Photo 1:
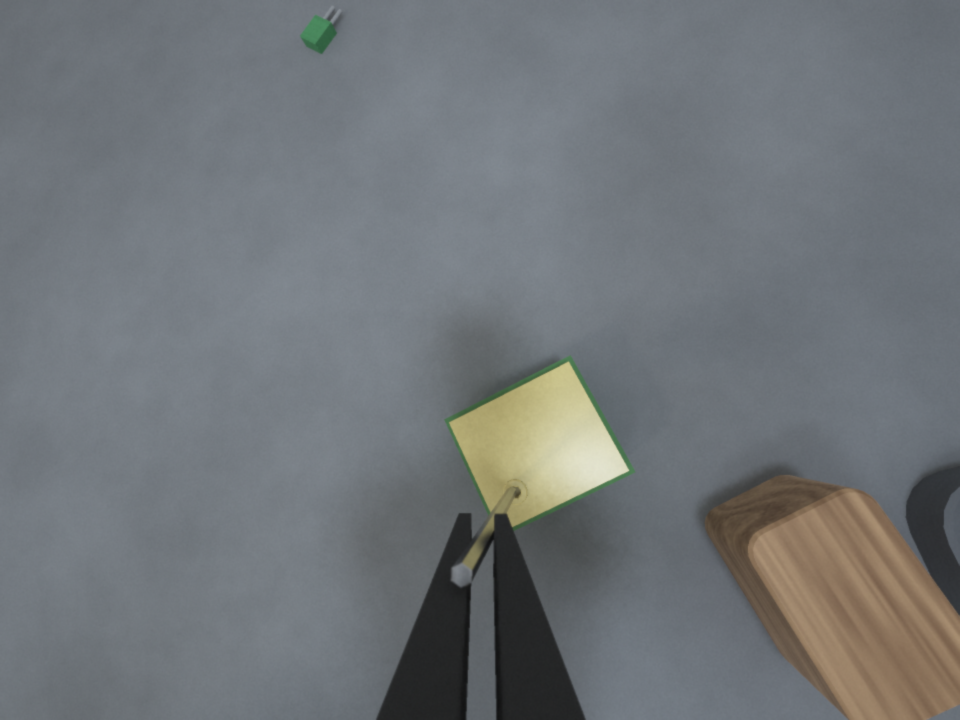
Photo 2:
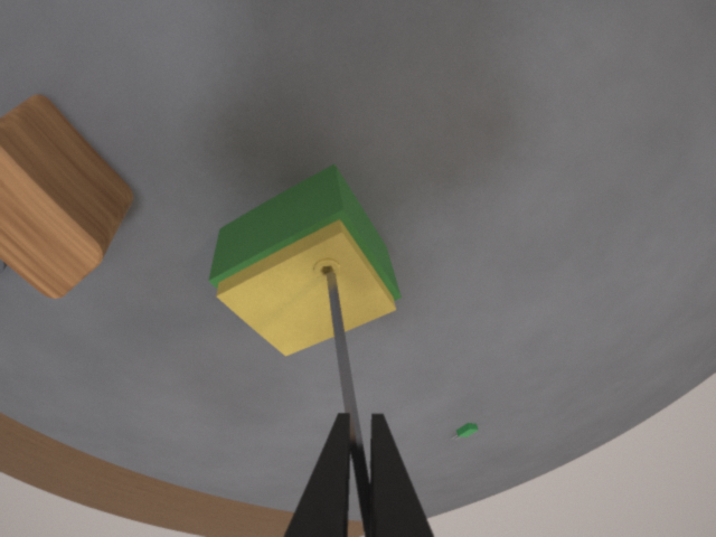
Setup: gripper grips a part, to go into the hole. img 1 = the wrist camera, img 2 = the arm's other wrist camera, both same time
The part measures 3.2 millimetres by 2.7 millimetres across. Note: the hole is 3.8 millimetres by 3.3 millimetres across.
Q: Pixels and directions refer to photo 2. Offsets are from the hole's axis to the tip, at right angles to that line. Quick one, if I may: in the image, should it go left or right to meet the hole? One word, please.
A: left
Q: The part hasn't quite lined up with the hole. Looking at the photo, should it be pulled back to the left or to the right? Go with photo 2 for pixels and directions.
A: It should be pulled back to the left.
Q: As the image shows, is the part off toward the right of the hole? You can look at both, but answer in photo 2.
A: Yes
